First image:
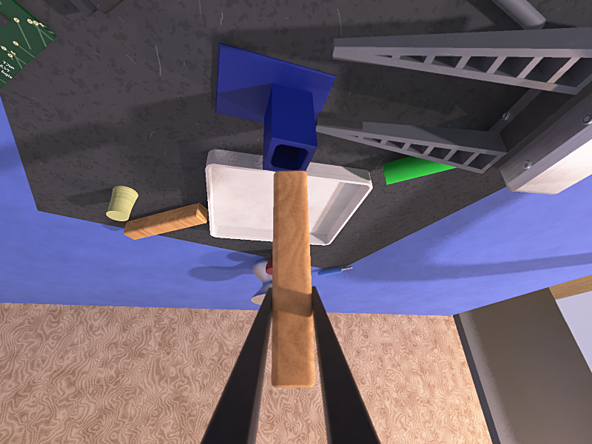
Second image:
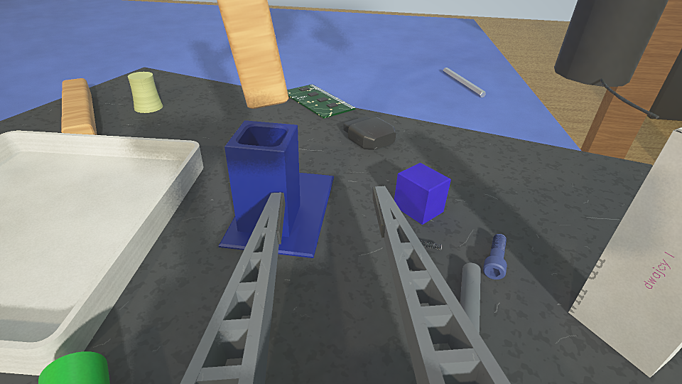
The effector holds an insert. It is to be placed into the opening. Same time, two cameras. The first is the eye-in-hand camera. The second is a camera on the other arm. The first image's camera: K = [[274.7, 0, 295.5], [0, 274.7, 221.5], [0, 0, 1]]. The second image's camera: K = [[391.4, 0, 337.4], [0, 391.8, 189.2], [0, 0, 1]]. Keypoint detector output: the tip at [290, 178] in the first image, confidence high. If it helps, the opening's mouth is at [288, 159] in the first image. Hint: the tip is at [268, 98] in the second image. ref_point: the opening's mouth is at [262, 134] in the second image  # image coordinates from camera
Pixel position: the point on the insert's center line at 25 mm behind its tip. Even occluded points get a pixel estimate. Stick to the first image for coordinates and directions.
[291, 222]
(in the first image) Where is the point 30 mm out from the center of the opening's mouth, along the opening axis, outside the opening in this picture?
[289, 203]
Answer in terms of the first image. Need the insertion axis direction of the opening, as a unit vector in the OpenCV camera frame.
[-0.03, -0.86, 0.51]
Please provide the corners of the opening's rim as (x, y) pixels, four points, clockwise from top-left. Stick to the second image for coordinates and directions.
[249, 123], [288, 127], [278, 146], [235, 142]
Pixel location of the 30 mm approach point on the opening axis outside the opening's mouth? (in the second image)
[256, 66]
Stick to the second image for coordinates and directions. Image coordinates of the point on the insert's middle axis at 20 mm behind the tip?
[255, 50]
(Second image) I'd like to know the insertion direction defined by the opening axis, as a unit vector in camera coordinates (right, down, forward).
[-0.03, 0.82, 0.57]
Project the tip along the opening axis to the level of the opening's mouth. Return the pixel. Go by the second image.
[270, 135]
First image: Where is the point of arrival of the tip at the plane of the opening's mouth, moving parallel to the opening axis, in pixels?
[289, 154]
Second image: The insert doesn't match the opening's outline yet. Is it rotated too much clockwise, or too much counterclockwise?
It's rotated too much counterclockwise.
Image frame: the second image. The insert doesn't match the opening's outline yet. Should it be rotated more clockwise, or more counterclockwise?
It should be rotated more clockwise.
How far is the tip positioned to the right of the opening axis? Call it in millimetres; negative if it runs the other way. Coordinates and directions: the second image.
3.4
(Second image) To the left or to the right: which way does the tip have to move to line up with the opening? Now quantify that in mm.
3.4 mm left
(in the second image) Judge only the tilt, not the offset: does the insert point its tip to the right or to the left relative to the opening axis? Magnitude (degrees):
9.3° right
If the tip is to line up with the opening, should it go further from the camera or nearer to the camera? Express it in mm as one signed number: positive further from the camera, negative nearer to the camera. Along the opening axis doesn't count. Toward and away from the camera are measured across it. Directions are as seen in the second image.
0.8
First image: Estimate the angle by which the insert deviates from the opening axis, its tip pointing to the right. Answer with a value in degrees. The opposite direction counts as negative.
0.7
